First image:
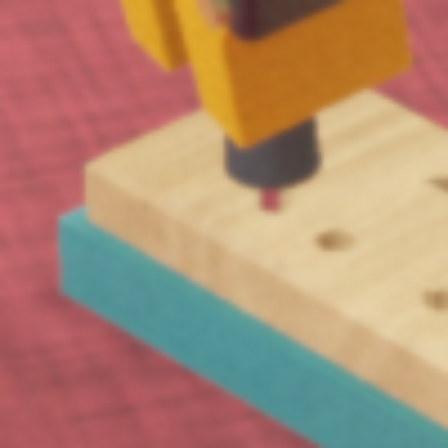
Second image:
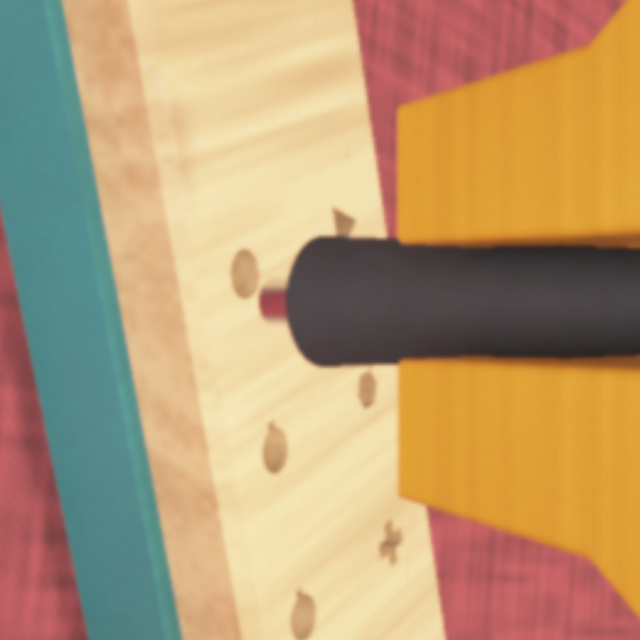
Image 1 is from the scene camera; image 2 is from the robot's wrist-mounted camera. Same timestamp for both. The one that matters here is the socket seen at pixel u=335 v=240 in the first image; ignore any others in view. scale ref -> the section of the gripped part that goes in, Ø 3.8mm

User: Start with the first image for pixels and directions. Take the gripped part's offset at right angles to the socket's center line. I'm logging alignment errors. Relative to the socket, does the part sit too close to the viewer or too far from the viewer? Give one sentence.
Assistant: It sits too close to the viewer.
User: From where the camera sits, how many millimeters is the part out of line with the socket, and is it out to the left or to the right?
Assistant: 6.1 mm, to the left
